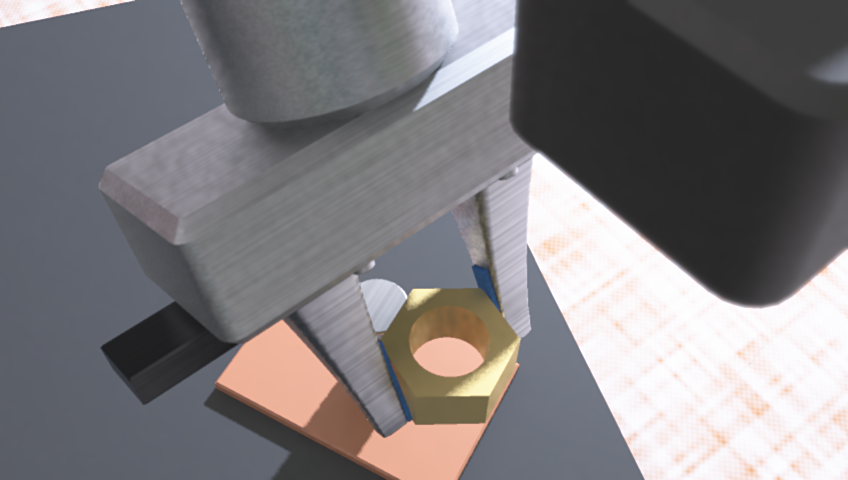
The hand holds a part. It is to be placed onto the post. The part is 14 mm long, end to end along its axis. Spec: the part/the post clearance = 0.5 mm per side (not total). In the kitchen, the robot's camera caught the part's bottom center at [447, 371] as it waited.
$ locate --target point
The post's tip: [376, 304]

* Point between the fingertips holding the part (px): [456, 380]
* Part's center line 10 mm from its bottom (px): [449, 348]
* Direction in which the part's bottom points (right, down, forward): [-0.01, 0.58, 0.81]
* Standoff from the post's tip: 7.7 mm
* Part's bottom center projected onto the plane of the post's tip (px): [445, 386]
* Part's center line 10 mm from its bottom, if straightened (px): [450, 349]
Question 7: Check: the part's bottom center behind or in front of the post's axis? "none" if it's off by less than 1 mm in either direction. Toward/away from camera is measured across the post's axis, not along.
In front
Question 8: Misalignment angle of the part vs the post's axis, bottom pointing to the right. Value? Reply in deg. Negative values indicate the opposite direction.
1
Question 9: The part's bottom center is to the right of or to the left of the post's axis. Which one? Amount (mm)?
Right, 16.9 mm
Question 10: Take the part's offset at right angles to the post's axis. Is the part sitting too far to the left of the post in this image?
No
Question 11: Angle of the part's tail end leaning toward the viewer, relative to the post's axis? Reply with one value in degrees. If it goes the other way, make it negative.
-1
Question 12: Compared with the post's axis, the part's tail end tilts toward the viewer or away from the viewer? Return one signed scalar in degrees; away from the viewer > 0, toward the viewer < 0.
1
